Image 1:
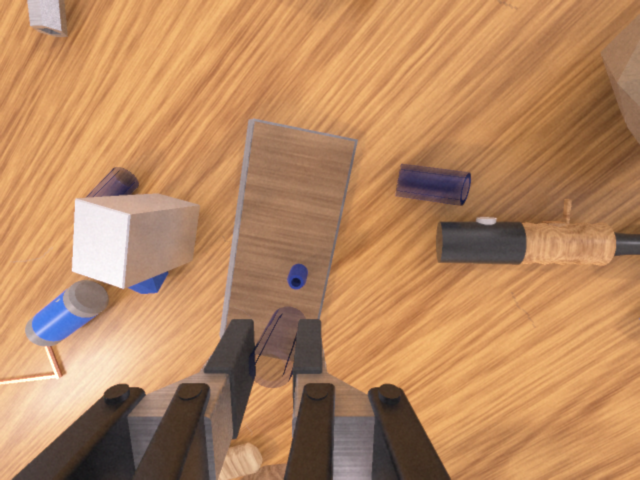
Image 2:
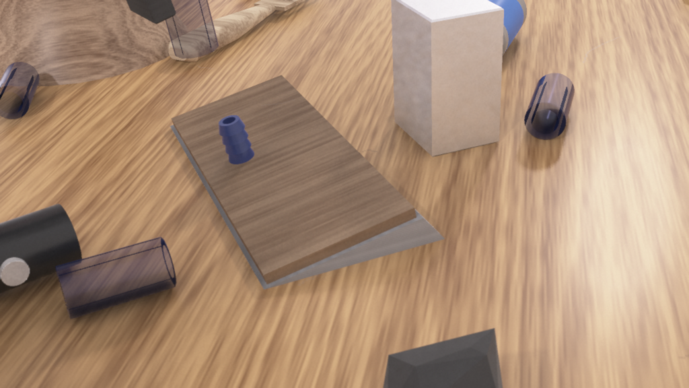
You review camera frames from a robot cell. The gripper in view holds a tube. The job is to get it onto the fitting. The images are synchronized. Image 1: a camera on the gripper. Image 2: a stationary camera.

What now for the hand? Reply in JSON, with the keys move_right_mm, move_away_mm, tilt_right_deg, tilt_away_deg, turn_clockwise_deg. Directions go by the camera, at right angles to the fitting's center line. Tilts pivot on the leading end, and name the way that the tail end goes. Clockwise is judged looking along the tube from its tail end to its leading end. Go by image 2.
{"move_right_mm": 2.2, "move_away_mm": -7.5, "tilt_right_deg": -4, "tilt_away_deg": -2, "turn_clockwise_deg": 0}
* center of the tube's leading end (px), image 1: x=289, y=323
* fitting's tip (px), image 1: x=295, y=282
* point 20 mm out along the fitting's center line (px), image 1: x=290, y=301
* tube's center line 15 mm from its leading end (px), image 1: x=279, y=344
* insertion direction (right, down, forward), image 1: [0.03, -0.22, 0.97]
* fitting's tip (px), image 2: x=228, y=120
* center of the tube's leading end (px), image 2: x=197, y=50
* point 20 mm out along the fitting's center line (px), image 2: x=209, y=63
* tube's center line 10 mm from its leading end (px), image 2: x=188, y=19
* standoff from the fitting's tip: 22.6 mm
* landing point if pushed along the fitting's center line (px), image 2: x=219, y=113
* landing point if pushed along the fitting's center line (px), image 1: x=295, y=298
